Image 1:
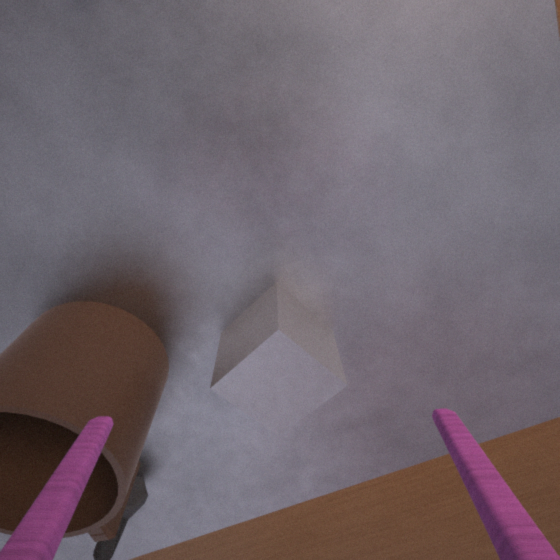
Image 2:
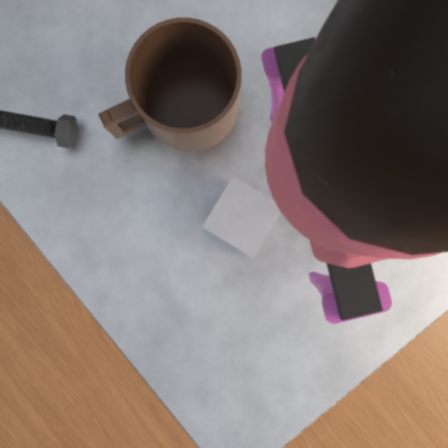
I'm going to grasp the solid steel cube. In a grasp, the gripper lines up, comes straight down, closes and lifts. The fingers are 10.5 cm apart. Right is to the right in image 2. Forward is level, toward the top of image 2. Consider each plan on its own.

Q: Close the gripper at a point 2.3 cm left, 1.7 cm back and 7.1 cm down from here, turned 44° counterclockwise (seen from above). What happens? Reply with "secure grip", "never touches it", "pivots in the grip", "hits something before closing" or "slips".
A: secure grip

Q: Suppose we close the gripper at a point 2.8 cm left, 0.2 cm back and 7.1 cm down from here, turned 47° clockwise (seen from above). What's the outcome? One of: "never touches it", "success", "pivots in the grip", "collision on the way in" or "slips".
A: success

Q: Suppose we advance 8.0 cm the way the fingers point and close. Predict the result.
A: It slips out as the fingers close.

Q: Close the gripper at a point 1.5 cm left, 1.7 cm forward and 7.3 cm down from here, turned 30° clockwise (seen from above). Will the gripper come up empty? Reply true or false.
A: true

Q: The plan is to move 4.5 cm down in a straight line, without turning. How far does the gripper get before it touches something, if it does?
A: All the way

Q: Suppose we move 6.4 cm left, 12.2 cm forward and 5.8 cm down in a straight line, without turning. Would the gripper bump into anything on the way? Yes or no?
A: Yes

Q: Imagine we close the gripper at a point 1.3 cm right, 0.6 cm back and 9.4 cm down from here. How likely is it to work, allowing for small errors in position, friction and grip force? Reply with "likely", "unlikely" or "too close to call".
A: unlikely

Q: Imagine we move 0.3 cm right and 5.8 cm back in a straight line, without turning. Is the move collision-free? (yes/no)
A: yes

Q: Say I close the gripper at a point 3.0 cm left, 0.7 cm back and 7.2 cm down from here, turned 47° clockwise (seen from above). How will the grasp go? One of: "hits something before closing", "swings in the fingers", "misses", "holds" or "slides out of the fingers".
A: holds

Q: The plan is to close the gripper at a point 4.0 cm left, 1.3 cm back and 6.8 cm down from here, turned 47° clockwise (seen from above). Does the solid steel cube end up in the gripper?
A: Yes

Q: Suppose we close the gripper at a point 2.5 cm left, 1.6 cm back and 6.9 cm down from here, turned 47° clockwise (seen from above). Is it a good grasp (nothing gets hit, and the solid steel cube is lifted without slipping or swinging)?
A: Yes

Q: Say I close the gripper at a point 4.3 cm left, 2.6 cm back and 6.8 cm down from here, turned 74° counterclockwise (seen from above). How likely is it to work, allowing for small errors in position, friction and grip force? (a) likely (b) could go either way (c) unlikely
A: c

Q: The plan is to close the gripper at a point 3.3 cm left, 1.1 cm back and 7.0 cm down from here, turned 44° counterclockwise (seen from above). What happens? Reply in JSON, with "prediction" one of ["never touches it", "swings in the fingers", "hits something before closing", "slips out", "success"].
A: {"prediction": "success"}
